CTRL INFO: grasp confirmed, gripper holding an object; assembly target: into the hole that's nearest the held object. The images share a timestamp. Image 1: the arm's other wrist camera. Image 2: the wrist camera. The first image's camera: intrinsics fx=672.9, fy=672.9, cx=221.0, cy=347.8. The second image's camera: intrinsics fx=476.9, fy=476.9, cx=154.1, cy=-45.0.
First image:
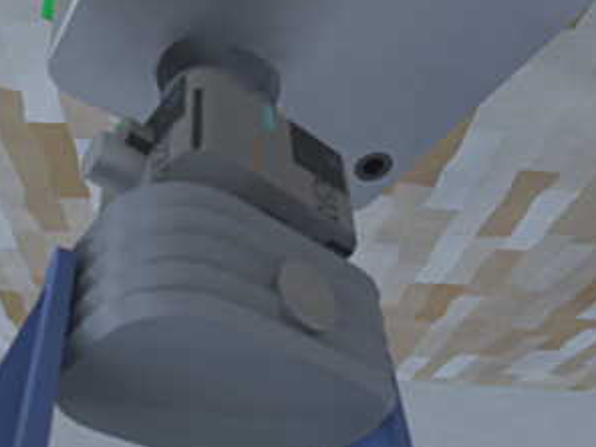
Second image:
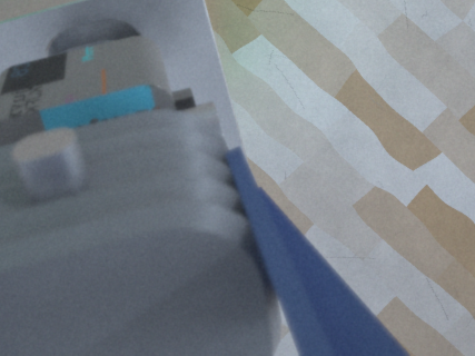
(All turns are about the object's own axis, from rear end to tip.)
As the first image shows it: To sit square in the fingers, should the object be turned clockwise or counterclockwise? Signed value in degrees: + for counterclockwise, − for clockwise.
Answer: +11
